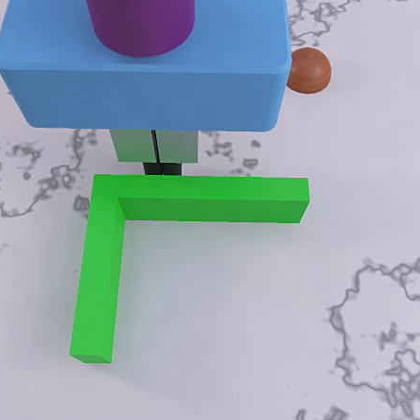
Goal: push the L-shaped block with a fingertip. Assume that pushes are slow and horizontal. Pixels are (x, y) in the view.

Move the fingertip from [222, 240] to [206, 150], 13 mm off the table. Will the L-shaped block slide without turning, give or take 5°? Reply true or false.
false
